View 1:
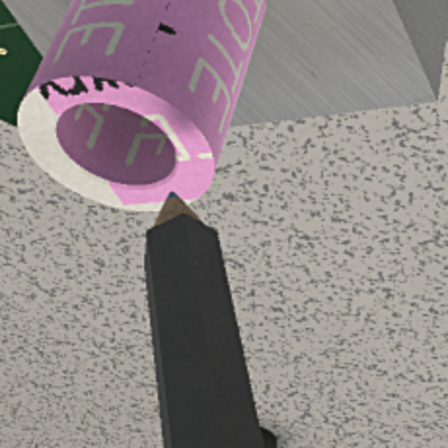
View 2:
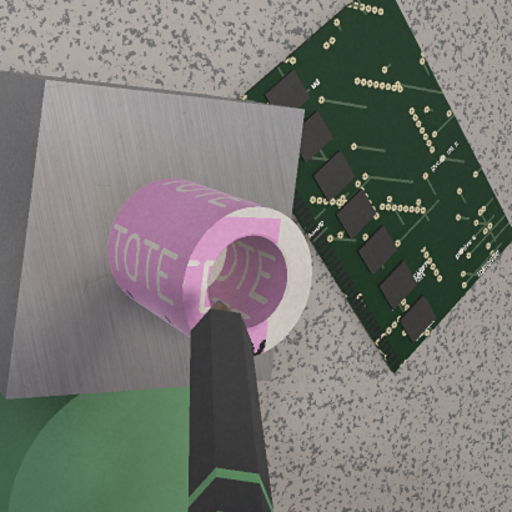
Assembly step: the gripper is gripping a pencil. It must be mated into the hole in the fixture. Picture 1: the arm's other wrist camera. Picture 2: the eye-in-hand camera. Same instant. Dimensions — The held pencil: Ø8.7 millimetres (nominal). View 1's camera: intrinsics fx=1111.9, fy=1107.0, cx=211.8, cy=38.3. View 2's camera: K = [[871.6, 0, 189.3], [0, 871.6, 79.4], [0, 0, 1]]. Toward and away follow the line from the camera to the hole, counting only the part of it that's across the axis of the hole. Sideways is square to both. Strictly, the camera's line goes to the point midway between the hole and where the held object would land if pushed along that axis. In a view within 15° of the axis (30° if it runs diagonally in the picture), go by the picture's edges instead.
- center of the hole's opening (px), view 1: (114, 147)
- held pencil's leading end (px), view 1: (172, 194)
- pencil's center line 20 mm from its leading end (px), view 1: (189, 302)
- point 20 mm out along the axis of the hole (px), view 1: (61, 281)
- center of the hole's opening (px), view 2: (250, 282)
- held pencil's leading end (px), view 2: (218, 302)
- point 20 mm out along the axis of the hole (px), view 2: (323, 318)
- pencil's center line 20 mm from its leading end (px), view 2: (222, 369)
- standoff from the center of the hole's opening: 9.1 mm
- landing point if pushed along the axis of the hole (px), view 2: (190, 286)
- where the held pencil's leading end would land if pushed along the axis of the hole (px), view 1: (192, 135)
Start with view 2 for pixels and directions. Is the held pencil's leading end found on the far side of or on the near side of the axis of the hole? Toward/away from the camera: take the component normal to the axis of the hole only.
near side
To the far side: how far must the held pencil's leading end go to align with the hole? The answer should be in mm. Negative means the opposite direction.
+10.3
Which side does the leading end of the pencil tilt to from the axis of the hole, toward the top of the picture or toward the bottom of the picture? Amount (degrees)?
20° up
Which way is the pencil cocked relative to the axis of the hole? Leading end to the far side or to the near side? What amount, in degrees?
22° to the far side
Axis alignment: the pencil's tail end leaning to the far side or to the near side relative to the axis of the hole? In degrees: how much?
22° to the near side
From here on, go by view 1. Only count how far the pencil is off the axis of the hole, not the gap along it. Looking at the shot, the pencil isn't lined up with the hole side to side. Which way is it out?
Right
